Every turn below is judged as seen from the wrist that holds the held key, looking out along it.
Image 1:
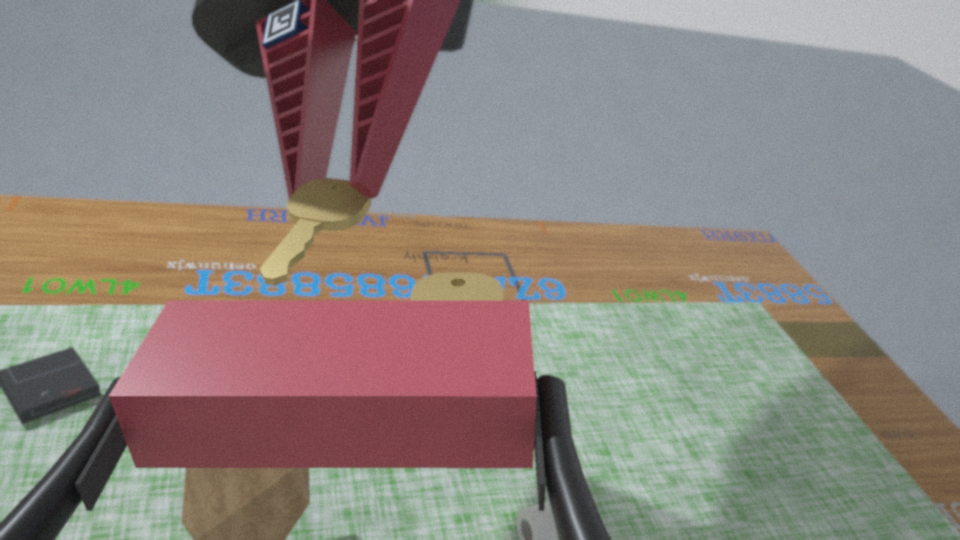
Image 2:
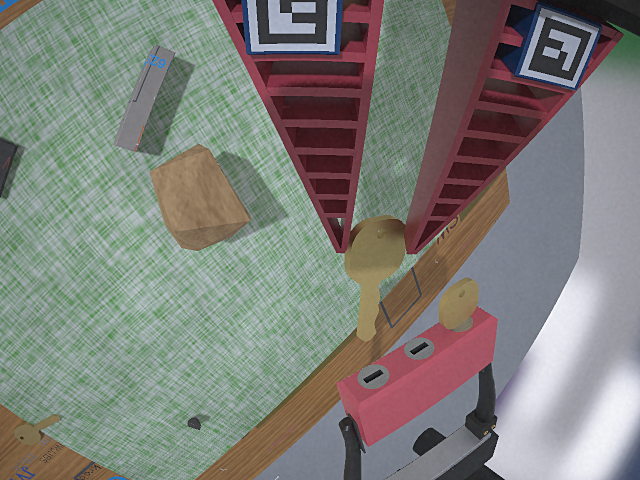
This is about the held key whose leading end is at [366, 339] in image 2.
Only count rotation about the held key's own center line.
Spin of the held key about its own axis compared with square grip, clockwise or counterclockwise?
Counterclockwise
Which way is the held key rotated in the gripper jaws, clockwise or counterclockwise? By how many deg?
Counterclockwise, 27°
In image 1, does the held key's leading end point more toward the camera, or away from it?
Toward
